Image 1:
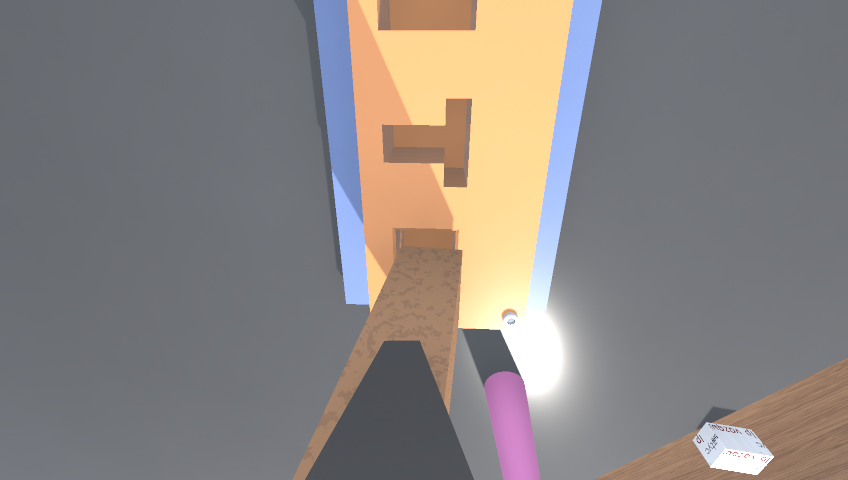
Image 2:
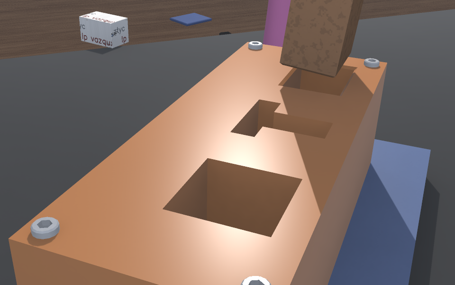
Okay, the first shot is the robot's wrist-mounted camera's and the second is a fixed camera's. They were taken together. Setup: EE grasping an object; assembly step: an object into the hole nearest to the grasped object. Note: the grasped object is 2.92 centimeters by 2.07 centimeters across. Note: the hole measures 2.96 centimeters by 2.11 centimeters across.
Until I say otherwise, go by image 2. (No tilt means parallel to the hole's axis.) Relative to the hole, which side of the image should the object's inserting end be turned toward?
Right

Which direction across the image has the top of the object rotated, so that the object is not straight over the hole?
Right
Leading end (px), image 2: (316, 59)
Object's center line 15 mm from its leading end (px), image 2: (324, 21)

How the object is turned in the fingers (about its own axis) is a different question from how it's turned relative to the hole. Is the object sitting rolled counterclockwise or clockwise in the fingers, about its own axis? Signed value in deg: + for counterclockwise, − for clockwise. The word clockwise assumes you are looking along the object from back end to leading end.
0

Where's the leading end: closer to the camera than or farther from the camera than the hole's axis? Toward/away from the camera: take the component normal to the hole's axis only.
Farther
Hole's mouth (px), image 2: (319, 75)
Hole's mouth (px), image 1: (425, 268)
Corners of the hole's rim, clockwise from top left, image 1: (395, 230), (455, 231), (452, 302), (397, 301)
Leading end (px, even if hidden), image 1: (431, 283)
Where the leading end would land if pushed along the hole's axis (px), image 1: (432, 275)
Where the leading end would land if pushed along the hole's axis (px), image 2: (315, 72)
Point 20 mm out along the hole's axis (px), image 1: (422, 300)

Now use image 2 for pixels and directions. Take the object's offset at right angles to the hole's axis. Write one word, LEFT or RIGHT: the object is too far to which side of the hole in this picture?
LEFT
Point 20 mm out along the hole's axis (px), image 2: (325, 23)

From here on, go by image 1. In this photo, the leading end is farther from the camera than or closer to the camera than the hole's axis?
Farther

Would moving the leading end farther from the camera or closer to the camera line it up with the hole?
Closer
